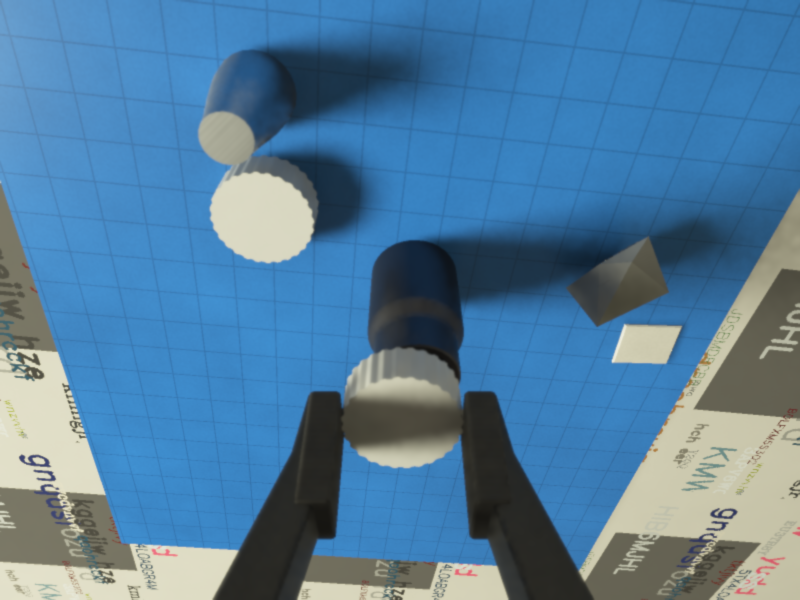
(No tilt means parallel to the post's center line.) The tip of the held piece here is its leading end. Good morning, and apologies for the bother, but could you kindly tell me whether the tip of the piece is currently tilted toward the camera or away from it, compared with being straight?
Away
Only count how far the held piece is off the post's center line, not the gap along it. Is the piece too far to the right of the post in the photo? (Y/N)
N
